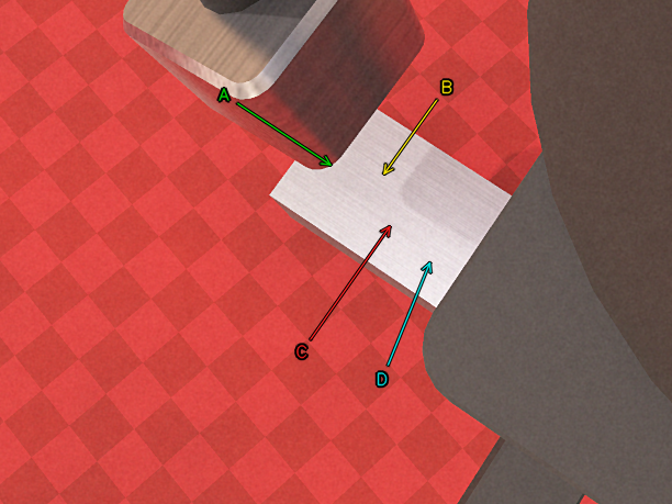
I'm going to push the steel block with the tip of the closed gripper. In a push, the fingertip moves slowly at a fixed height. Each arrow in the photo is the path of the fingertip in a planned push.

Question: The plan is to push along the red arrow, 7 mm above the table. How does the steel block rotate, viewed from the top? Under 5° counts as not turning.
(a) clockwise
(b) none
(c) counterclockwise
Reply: b
